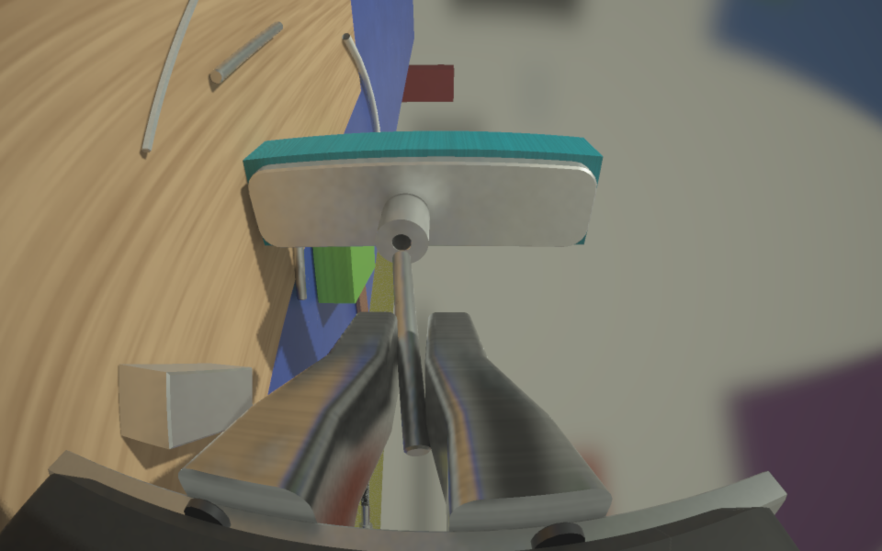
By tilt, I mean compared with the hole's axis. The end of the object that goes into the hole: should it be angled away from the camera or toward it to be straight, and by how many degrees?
Away from the camera, 3°

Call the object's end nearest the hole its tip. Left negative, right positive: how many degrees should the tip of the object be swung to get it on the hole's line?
8°

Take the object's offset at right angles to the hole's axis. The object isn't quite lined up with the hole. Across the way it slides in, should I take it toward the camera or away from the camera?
away

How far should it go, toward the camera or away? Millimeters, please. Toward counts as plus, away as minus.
-1 mm
